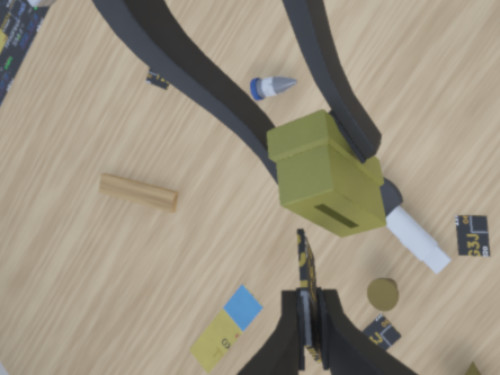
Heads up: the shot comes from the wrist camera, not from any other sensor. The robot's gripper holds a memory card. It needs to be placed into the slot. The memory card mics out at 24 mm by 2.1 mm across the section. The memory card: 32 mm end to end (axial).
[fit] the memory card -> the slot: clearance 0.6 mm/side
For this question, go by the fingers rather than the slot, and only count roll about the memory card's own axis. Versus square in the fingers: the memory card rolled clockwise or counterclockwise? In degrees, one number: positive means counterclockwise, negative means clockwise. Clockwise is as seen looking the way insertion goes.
10

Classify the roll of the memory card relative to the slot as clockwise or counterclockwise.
clockwise

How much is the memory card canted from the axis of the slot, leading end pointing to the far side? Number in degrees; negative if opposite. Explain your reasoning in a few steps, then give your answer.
If it were straight, the memory card would be seen about 73° from end-on
It's seen about 68° from end-on
Its tail end leans 73 - 68 = 5° to the near side, so its leading end points to the far side
Answer: 5

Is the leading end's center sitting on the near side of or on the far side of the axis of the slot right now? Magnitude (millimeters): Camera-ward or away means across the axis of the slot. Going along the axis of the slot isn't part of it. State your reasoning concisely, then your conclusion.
Leading end at (305, 243), slot at (337, 216)
Gap along the axis ≈ 3.2 mm
Pushed straight in, it lands at (304, 233)
Its miss has a component of 12.7 px to the far side
Scale that way ≈ 1.08 px/mm
Offset = 12.7 / 1.08 = 11.8 mm
Answer: far side, 11.8 mm
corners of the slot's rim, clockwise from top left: (313, 206), (323, 203), (359, 225), (350, 228)
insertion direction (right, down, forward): [-0.08, -0.83, 0.55]
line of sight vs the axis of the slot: 70°
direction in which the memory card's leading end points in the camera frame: [-0.04, -0.79, 0.62]
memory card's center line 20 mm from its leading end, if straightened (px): (313, 310)
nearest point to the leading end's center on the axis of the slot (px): (339, 227)
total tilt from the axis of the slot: 5°
